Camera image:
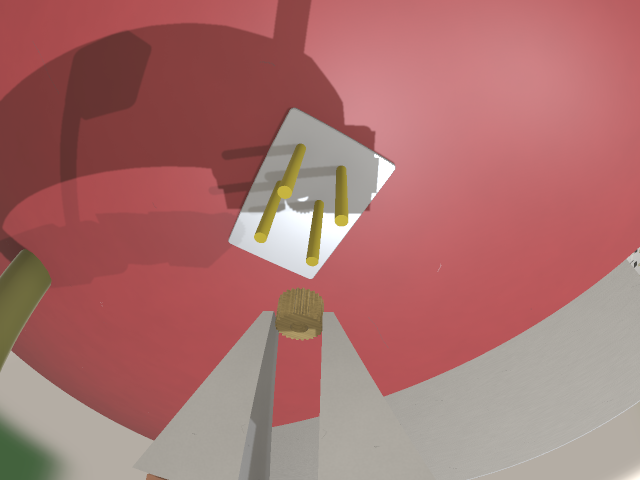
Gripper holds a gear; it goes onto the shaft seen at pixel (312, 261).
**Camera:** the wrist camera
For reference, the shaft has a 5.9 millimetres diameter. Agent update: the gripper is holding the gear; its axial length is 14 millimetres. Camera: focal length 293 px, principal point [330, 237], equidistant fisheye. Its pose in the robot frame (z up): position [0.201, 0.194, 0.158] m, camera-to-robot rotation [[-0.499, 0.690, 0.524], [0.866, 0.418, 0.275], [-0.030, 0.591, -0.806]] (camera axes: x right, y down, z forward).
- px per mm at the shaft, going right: 2.2
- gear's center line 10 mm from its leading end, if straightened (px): [298, 320]
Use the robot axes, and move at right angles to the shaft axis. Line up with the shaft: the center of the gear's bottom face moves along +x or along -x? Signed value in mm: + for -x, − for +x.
+11
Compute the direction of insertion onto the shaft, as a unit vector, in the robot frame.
[0.00, 0.00, -1.00]
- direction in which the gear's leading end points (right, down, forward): [0.00, -0.62, 0.79]
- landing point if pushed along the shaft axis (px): [304, 278]
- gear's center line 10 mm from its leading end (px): [299, 320]
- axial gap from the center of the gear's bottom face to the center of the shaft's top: 16 mm
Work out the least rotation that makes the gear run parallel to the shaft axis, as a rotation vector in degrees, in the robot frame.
[2, -1, 0]
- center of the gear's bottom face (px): [301, 302]
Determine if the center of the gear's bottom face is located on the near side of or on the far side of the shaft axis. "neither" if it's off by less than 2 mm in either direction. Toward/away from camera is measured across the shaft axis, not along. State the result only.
far side
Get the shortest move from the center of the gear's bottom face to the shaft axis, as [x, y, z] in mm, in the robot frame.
[-11.4, -1.8, 0.0]
